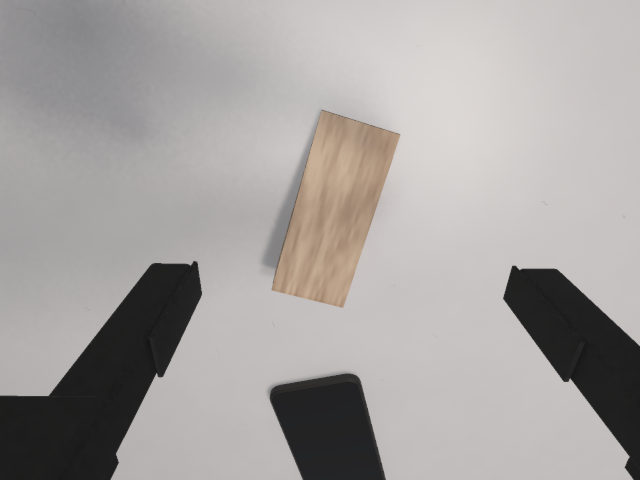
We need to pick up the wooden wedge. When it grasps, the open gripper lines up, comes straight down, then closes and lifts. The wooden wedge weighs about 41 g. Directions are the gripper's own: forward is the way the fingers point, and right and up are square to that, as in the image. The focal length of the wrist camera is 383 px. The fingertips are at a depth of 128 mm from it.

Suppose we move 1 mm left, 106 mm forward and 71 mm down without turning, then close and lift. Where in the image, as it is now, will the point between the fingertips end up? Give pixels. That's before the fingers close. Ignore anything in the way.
(333, 284)

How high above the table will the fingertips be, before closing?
3 mm

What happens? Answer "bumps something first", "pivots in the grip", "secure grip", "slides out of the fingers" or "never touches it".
slides out of the fingers
